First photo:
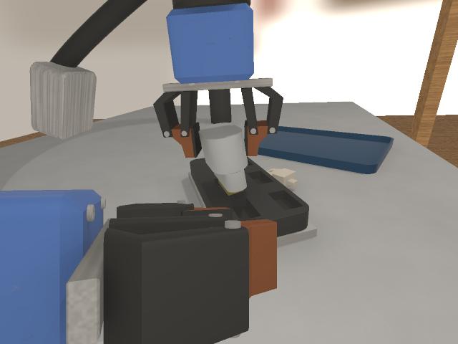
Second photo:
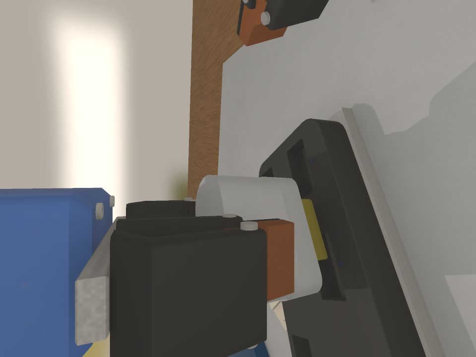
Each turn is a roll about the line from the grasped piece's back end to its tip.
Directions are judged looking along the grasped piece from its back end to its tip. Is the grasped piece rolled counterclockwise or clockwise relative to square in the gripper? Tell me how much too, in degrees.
Counterclockwise, 24°
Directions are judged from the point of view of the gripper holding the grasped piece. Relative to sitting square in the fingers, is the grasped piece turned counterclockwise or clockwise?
Counterclockwise
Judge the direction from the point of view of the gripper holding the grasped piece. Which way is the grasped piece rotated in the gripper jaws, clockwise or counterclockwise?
Counterclockwise
